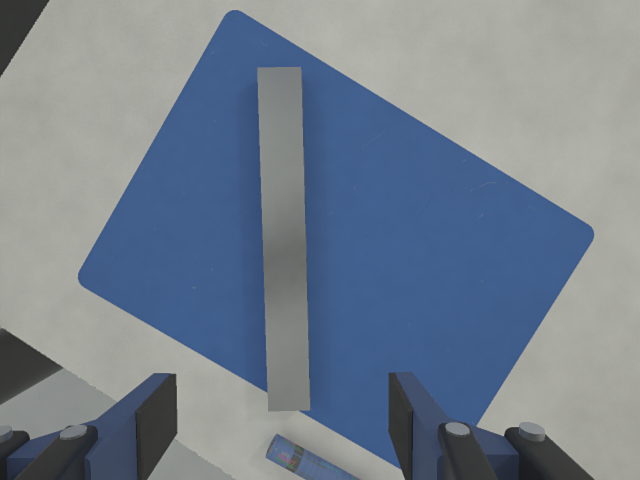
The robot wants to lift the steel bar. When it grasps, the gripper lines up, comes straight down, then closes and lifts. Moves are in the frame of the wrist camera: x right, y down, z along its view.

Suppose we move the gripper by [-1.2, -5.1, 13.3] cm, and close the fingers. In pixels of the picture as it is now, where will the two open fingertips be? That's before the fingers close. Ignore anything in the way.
[236, 236] and [332, 236]

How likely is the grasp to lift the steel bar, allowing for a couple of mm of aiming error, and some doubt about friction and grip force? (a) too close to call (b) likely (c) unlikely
b
